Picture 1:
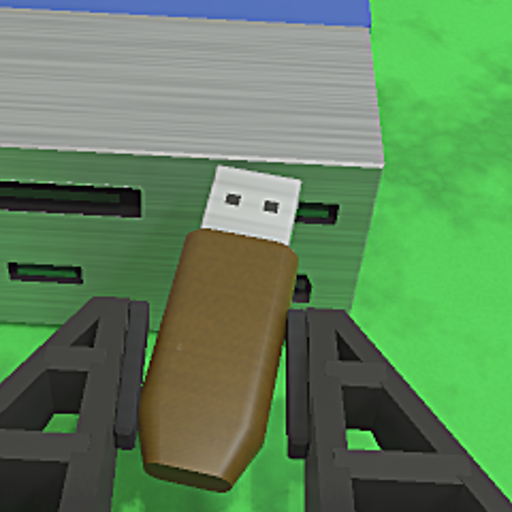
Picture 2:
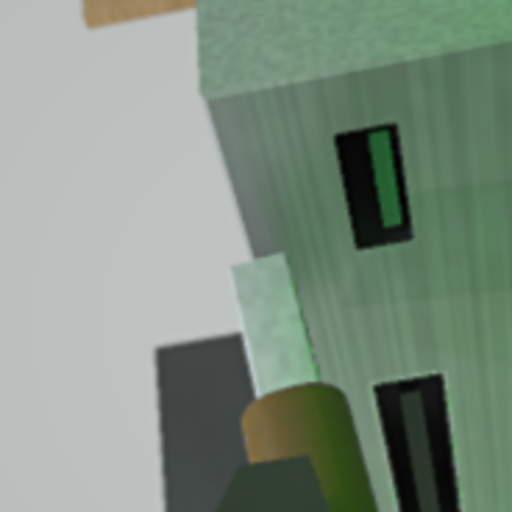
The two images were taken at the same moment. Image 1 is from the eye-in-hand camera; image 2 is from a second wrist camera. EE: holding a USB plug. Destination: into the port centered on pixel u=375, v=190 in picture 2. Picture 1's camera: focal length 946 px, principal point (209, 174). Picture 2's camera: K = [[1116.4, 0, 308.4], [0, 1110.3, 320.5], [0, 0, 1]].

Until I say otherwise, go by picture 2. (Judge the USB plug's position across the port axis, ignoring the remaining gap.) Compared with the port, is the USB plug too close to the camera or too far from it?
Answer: Too far
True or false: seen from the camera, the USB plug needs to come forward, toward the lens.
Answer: True
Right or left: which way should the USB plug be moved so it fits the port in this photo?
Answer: right
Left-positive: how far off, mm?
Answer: 9 mm
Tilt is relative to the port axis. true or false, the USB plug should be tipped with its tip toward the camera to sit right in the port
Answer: false
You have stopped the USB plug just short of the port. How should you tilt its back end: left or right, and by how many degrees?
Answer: Left, 7°
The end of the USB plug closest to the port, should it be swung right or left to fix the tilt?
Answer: It should be swung right.
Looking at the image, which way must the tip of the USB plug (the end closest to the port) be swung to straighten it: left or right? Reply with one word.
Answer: right
